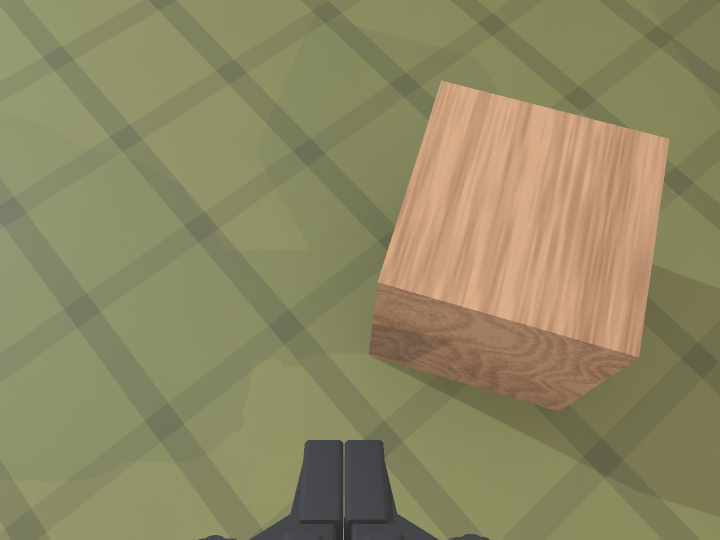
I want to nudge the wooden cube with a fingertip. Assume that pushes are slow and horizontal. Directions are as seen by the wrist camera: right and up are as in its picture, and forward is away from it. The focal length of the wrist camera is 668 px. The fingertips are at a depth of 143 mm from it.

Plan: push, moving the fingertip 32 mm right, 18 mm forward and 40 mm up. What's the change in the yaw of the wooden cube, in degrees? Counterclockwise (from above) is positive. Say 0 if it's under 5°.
0

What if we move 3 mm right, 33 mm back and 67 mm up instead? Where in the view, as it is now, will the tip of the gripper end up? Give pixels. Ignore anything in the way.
[356, 124]
